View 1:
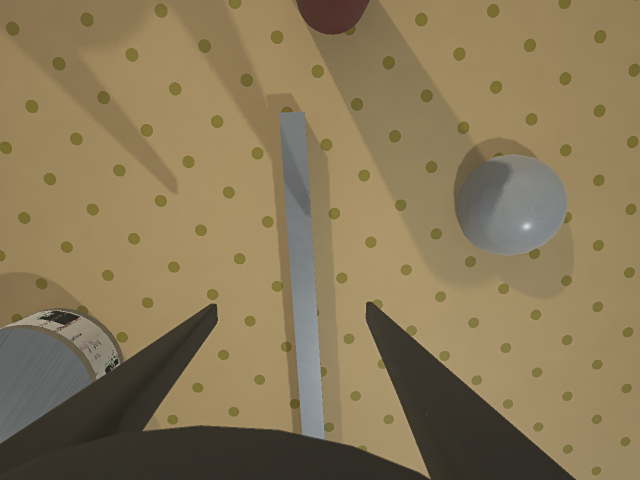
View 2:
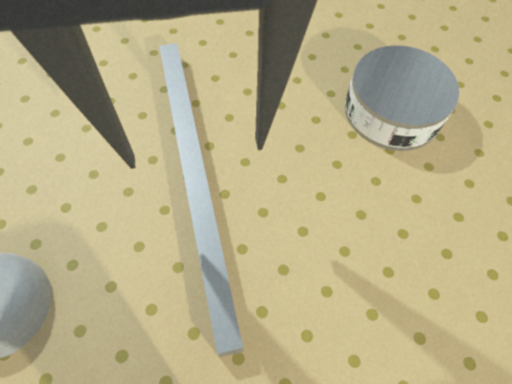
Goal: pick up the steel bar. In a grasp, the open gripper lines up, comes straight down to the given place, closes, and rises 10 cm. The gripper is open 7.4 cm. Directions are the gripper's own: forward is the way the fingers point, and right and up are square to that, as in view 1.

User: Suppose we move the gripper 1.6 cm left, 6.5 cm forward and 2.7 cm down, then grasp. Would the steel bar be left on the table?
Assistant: No

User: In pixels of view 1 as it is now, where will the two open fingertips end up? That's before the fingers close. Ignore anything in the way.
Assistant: (222, 315) and (327, 314)

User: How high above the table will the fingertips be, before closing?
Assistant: 1.0 cm

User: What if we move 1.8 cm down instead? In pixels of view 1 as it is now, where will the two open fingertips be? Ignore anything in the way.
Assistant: (219, 346) and (365, 343)

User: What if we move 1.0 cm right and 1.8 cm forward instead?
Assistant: (244, 300) and (377, 298)

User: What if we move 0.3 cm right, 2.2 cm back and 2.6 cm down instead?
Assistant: (212, 387) and (378, 384)

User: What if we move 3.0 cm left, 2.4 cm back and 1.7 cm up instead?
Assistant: (127, 295) and (305, 293)

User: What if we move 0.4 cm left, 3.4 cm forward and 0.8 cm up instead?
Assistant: (226, 278) and (350, 277)

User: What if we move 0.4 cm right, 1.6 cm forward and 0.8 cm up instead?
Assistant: (232, 287) and (367, 286)

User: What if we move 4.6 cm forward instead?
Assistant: (237, 285) and (354, 284)
